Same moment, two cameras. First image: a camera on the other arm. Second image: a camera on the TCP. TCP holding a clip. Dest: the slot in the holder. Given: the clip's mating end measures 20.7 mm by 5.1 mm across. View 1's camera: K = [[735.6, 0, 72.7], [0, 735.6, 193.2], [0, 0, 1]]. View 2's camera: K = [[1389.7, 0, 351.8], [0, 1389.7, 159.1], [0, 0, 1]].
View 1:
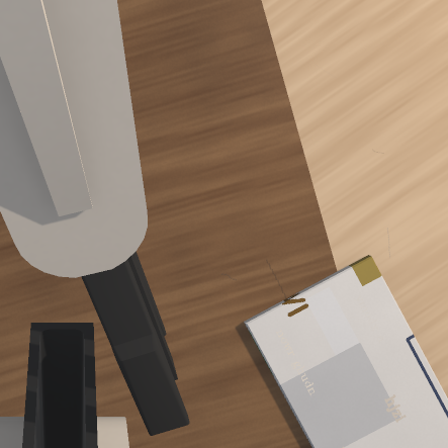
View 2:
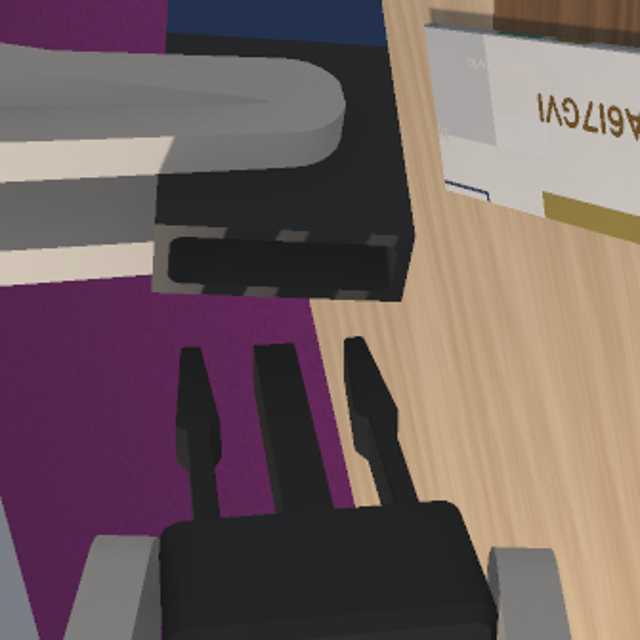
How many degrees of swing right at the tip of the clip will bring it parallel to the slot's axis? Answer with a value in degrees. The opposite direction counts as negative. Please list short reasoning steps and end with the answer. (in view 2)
Tip at (273, 363)
30 mm back along its center line: (311, 546)
If it were straight, that would be at (281, 632)
The difference has a component of 32.3 px right
At about 11.97 px/mm, that's 32.3 / 11.97 = 2.7 mm
Its rear end leans asin(2.7 / 30) = 5° that way, so its tip points left
So: 5
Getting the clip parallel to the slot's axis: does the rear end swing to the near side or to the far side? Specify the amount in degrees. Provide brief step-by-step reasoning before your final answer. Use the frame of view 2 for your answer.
If it were straight, the clip would be seen about 49° from end-on
It's seen about 30° from end-on
Its rear end leans 49 - 30 = 19° to the near side, so its tip points to the far side
So: 19° to the far side
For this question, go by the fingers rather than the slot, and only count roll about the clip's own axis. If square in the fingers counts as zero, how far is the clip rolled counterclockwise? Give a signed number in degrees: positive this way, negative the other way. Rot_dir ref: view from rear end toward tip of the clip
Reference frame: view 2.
1
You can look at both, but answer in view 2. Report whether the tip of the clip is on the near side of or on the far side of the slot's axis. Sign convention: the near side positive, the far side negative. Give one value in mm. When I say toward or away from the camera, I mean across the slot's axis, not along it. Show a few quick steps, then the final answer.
View 2: tip at (273, 363), slot at (282, 264)
View 1: tip at (157, 376), slot at (61, 386)
Let g be the gap along the axis, d the offset away from view 2's camera, and s the offset to the right in view 2
s ≈ -1.2 mm
In view 2 it looks 10.0 mm out along the axis: 0.71 g + 0.7 d = 10.0
In view 1 it looks 12.7 mm across the axis (right is positive): 1.0 d - 0.09 s = 12.7
Solving: g = 1.7 mm, d = 12.6 mm
So: -12.6
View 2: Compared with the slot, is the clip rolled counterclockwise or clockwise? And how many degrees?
4° counterclockwise
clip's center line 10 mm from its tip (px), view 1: (134, 320)
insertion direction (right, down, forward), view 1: [0.00, 0.84, 0.54]
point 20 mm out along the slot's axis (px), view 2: (288, 430)
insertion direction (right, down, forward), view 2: [-0.07, -0.65, 0.75]
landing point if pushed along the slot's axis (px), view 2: (272, 351)
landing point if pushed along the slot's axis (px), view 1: (156, 385)
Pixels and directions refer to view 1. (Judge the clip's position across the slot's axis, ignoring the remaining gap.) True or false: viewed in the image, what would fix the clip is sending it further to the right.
False
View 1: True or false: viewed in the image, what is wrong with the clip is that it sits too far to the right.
True
